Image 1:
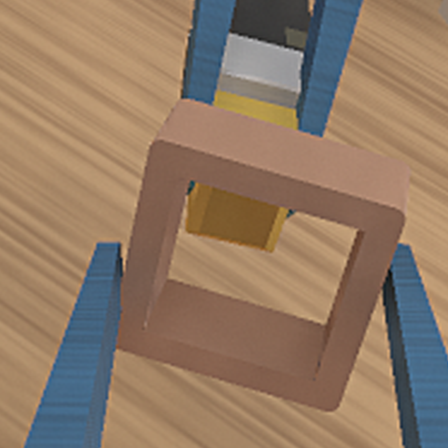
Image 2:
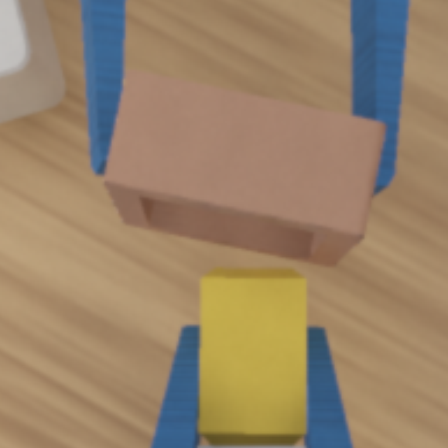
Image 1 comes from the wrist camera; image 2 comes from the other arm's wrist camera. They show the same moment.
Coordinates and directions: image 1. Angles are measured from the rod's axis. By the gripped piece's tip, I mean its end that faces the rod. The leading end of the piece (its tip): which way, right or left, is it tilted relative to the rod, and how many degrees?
Right, 9°

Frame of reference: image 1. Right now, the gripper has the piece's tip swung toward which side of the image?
Right

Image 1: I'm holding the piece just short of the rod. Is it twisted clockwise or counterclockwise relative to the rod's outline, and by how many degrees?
Counterclockwise, 3 degrees.

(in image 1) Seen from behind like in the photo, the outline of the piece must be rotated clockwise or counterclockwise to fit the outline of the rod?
clockwise

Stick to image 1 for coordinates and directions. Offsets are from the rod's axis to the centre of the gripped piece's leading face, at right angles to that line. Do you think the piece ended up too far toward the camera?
Yes

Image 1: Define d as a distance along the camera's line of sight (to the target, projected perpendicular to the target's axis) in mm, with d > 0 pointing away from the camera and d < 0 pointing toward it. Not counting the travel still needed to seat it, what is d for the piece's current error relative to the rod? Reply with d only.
-1

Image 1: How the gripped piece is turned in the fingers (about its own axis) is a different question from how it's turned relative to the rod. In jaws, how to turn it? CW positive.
-13°

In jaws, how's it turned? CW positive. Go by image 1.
+13°

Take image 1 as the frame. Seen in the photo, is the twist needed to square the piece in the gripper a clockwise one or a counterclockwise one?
It's a counterclockwise twist.

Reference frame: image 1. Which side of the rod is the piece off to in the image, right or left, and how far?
Right, 4 mm

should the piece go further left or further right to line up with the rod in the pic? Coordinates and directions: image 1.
further left

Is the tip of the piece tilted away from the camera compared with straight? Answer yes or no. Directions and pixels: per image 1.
yes
